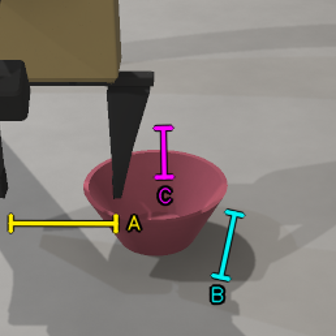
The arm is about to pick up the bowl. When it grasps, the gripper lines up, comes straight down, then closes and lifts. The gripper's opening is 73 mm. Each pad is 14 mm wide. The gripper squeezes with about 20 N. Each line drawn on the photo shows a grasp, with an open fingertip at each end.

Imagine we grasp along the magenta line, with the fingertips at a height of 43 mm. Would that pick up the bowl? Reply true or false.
false
